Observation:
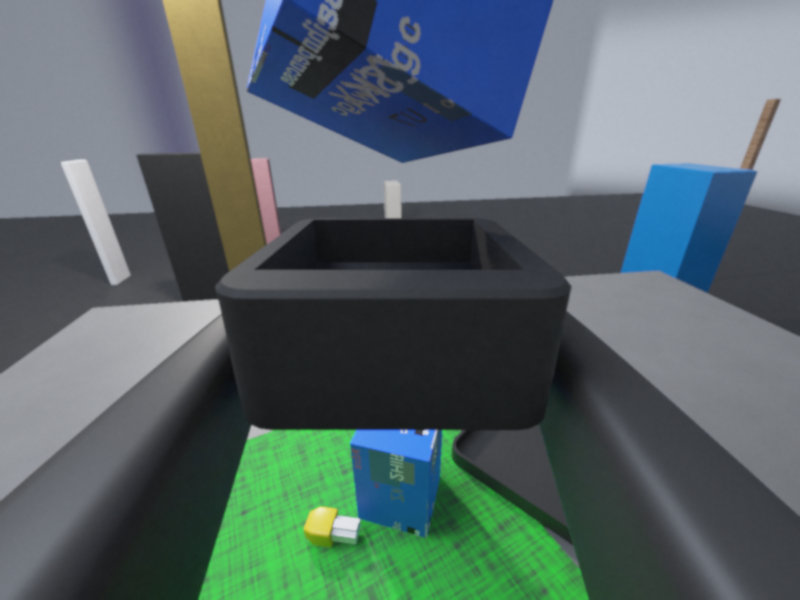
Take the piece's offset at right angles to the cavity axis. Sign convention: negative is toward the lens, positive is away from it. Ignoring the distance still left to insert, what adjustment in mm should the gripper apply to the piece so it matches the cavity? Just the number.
-8.2
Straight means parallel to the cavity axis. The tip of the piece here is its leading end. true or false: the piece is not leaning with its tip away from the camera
true
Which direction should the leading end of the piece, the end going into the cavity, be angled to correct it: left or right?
right
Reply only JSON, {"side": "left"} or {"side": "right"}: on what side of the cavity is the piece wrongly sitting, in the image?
{"side": "left"}
